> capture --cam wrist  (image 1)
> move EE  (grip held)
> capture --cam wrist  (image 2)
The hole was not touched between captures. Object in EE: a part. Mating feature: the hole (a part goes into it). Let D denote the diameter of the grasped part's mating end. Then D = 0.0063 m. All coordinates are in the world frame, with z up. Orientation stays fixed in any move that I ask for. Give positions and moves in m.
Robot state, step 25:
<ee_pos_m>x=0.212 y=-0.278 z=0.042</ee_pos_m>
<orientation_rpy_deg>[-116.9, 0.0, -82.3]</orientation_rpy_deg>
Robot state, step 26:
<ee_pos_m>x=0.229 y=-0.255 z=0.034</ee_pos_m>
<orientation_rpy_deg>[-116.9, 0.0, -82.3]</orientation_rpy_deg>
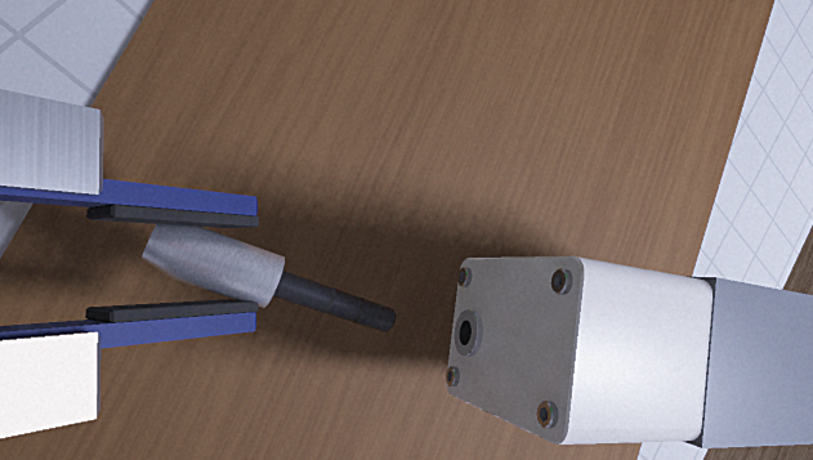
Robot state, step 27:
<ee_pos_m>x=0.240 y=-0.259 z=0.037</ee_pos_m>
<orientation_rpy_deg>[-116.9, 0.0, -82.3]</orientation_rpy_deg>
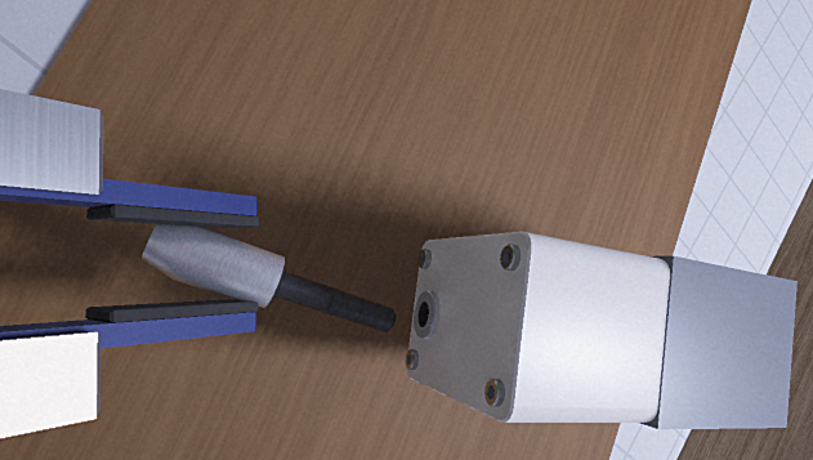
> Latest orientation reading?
[-116.9, 0.0, -82.3]
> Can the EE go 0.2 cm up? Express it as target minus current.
x=0.000 y=0.000 z=0.002
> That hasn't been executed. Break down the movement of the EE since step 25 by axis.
x=0.028 y=0.019 z=-0.005
